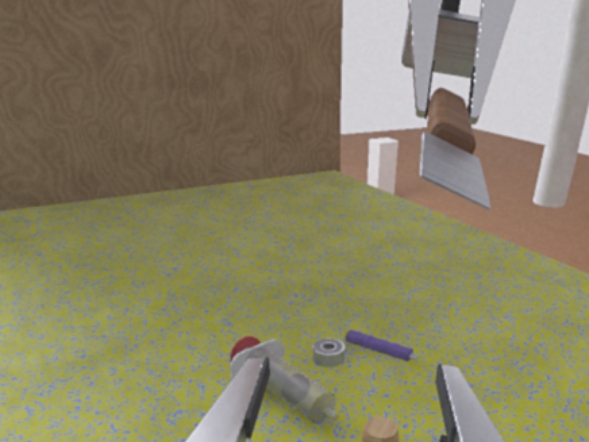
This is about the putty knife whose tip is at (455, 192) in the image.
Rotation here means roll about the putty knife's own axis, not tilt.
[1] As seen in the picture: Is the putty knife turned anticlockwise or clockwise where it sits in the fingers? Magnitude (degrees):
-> clockwise, 18 degrees
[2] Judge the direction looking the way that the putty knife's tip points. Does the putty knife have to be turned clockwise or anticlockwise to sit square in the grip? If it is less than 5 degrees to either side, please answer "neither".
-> clockwise
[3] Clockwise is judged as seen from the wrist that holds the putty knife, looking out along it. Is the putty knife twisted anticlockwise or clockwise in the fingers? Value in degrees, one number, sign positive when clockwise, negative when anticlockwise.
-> -18
